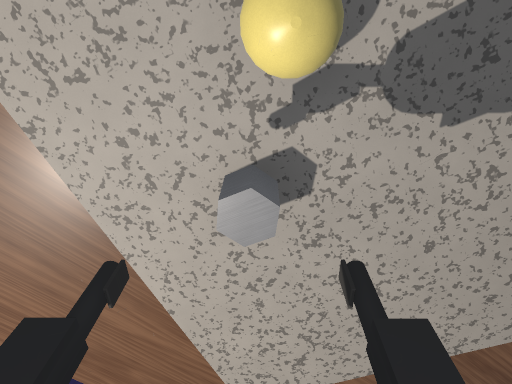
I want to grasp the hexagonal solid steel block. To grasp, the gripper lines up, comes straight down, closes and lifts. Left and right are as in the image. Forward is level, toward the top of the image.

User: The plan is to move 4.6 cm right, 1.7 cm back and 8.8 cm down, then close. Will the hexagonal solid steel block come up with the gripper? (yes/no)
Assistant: no
